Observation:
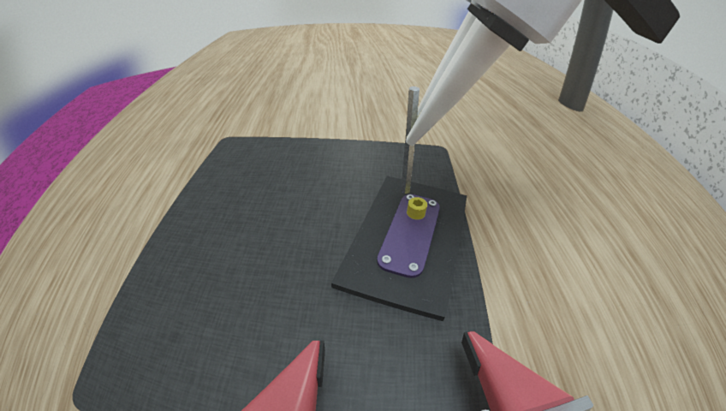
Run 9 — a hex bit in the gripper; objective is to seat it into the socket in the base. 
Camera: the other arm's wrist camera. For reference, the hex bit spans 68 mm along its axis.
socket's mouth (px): (417, 203)
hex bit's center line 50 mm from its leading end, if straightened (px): (415, 119)

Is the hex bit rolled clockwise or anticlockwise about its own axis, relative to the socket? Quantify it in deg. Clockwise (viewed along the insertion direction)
Hard to tell from this view: probably between 9 degrees clockwise and 27 degrees anticlockwise. A closer look or another angle would help.

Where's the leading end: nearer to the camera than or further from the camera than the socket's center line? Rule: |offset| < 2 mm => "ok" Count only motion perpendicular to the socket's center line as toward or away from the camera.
further

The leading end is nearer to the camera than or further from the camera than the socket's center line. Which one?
further
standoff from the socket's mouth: 3.4 mm

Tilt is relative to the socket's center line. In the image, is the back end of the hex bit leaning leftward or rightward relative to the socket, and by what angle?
Leftward, 2°
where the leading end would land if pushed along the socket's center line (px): (404, 195)

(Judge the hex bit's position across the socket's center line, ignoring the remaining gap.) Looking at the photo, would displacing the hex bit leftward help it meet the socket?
No
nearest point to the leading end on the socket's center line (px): (418, 198)
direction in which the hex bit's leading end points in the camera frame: [0.01, 0.75, 0.66]
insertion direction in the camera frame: [-0.03, 0.75, 0.66]
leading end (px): (405, 191)
